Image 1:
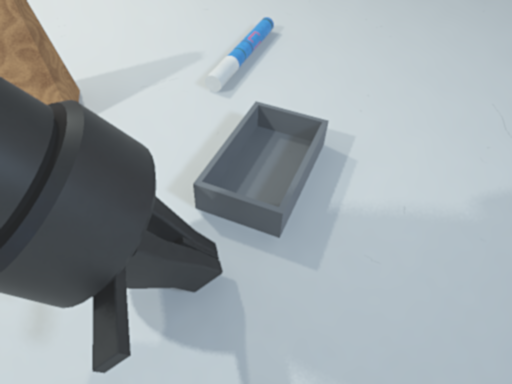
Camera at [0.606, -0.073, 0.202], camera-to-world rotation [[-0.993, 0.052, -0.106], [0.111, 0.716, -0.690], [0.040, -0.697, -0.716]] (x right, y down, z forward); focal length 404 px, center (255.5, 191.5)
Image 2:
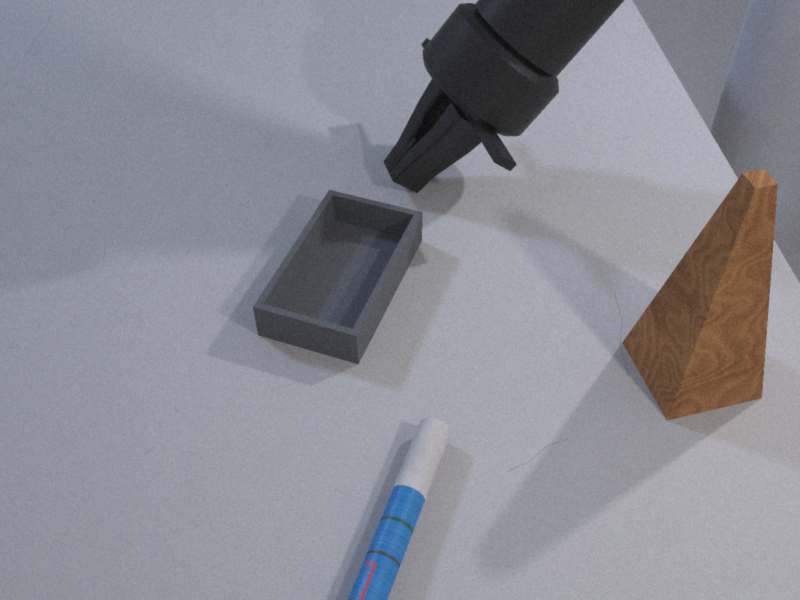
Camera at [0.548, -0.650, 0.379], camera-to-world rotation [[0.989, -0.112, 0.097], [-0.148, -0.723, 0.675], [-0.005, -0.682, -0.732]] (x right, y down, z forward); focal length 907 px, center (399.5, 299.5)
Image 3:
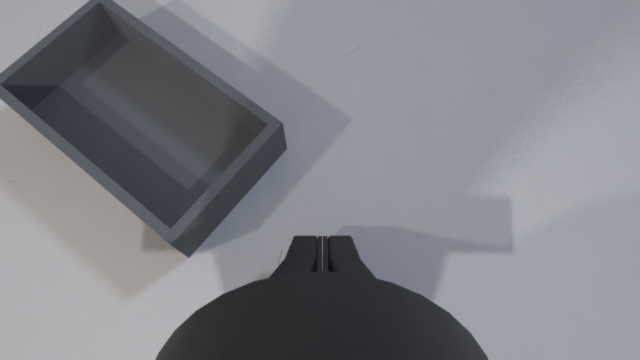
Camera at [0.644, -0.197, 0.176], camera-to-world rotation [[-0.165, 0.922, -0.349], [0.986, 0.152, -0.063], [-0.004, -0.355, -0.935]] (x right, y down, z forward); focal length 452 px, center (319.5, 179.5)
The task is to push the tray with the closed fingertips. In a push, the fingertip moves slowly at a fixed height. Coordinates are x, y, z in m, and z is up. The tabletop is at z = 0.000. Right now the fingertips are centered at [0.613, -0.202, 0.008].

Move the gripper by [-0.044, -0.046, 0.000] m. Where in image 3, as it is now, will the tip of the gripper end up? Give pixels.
[228, 138]

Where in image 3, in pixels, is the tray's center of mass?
[145, 122]

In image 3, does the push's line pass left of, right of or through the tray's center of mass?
Right of it

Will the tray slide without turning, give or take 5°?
No.
